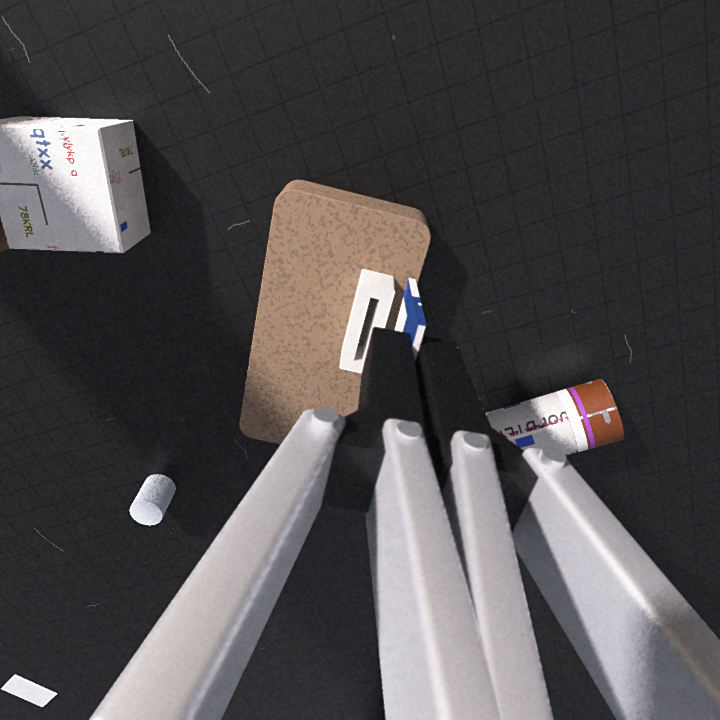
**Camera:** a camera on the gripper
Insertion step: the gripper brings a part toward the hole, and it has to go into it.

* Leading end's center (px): (402, 314)
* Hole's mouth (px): (366, 331)
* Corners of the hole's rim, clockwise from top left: (370, 297), (379, 299), (362, 362), (353, 360)
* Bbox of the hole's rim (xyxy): [353, 297, 379, 362]
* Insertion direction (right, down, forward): [0.04, -0.48, 0.88]
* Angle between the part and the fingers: 0°
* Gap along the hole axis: 17.4 mm
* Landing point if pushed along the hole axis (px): (400, 293)
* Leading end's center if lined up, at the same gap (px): (364, 354)
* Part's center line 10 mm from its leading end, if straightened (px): (403, 328)

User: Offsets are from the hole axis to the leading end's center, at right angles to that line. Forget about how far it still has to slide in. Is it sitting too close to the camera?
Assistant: Yes

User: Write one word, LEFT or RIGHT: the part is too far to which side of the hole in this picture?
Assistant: RIGHT

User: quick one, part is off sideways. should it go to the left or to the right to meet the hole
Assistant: to the left
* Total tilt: 2°
